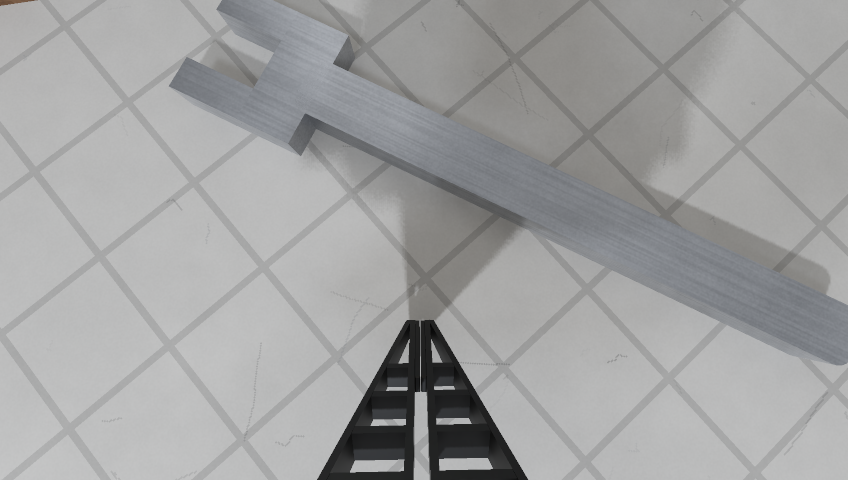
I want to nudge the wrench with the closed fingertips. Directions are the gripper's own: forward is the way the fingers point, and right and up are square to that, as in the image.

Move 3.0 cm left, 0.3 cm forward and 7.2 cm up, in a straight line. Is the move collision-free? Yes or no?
Yes

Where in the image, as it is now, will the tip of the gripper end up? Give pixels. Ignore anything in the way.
[298, 78]
